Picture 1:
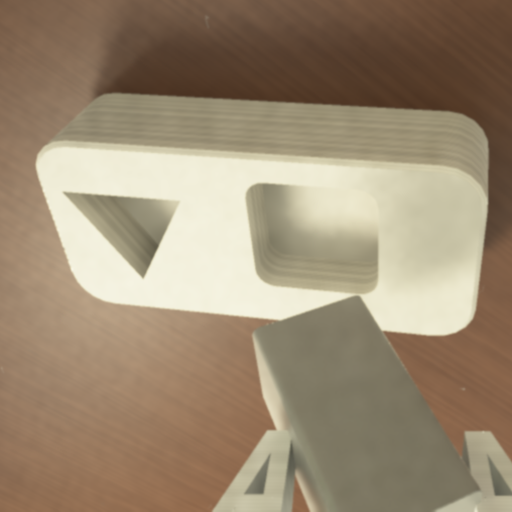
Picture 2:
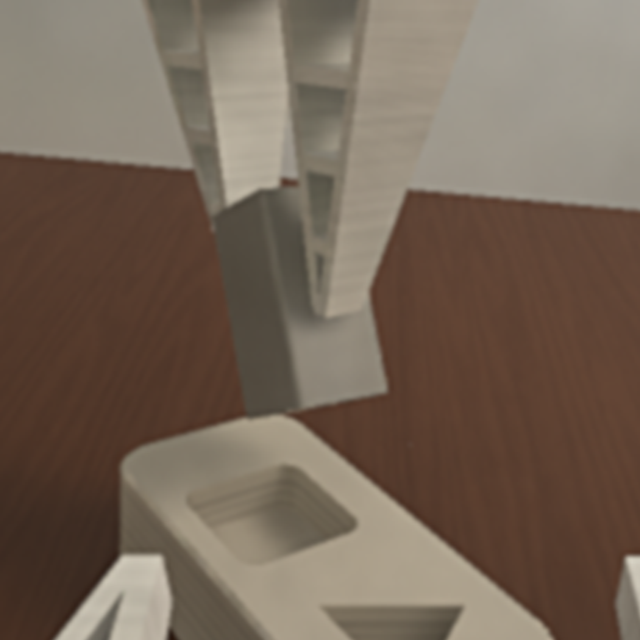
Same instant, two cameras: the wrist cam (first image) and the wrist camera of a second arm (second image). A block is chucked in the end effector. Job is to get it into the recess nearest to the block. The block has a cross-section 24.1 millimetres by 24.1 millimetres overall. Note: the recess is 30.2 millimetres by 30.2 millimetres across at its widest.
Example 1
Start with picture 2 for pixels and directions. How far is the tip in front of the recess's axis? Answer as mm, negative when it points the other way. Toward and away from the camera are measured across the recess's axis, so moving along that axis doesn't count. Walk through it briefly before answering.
Picture 2: tip at (316, 406), recess at (271, 510)
Picture 1: tip at (311, 348), recess at (313, 241)
Let g be the gap along the axis, d the offset away from picture 2's camera, and s the offset to the right in picture 2
s ≈ 8.2 mm
In picture 2 it looks 23.2 mm out along the axis: 0.82 g + 0.57 d - 0.01 s = 23.2
In picture 1 it looks 7.2 mm across the axis (right is positive): 0.96 d - 0.29 s = 7.2
Solving: g = 21.5 mm, d = 10.0 mm
Answer: -10.0
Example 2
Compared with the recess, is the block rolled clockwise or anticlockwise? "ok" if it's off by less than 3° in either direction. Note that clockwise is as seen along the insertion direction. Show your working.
Across its tip, its midline runs from (270, 415) to (360, 398)
Matched to the recess, that would run from (270, 415) to (360, 398)
So it's rolled about 0°
Answer: ok
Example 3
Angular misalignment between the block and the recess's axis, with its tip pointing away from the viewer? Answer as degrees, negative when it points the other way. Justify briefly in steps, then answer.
If it were straight, the block would be seen about 61° from end-on
It's seen about 91° from end-on
Its tail end leans 91 - 61 = 30° away from the viewer, so its tip points toward the viewer
Answer: -30
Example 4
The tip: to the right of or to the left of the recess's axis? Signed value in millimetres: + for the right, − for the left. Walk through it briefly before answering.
Tip at (316, 406), recess at (271, 510)
Gap along the axis ≈ 21.4 mm
Pushed straight in, it lands at (309, 487)
Its miss has a component of 36.4 px to the right
Scale that way ≈ 4.43 px/mm
Offset = 36.4 / 4.43 = 8.2 mm
Answer: 8.2
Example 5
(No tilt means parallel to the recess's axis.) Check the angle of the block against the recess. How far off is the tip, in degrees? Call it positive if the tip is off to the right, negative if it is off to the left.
+15°
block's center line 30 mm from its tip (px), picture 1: (369, 463)
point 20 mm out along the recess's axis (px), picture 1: (293, 299)
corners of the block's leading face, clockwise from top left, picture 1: (251, 329), (361, 292), (362, 364), (263, 400)
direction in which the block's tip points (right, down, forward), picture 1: [-0.41, -0.60, 0.69]
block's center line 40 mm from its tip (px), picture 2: (285, 234)
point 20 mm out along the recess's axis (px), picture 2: (277, 432)
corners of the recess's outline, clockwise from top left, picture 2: (178, 495), (291, 460), (366, 526), (247, 571)
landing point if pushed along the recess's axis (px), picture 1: (330, 283)
